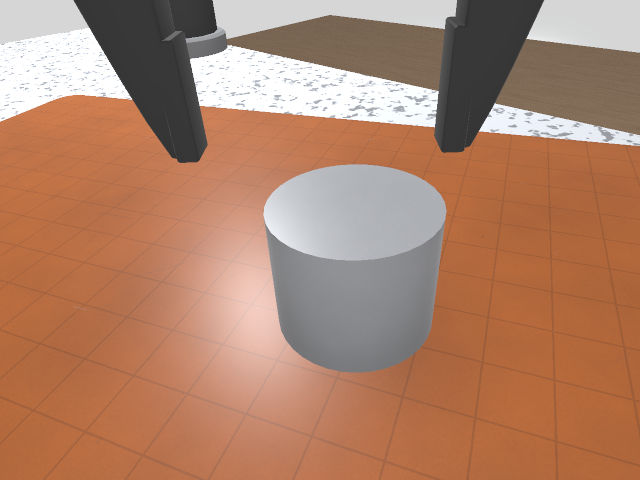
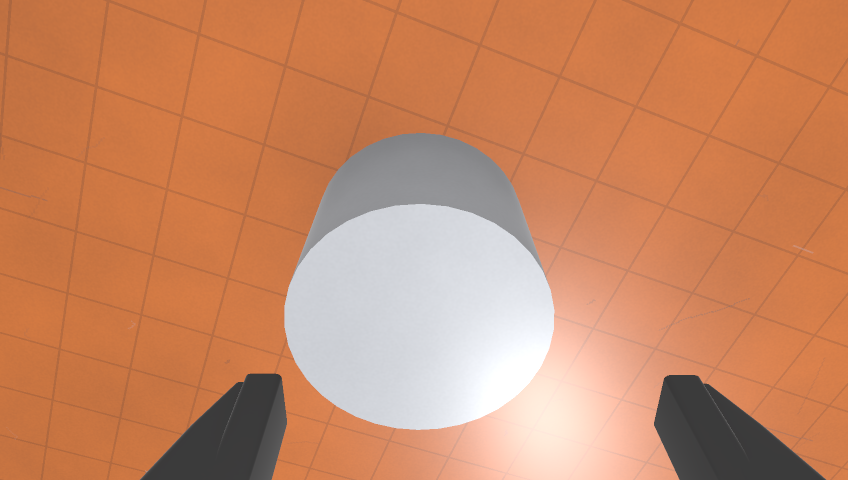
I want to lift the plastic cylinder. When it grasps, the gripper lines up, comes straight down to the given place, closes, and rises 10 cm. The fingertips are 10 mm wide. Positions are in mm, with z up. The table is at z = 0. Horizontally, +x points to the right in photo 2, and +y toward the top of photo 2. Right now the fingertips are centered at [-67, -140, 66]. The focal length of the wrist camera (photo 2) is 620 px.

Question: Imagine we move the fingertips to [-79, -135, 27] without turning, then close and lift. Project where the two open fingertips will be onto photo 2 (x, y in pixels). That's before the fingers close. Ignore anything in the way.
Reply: [265, 274] and [559, 276]

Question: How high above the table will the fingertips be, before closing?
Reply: 27 mm

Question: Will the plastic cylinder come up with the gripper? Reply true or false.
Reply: true
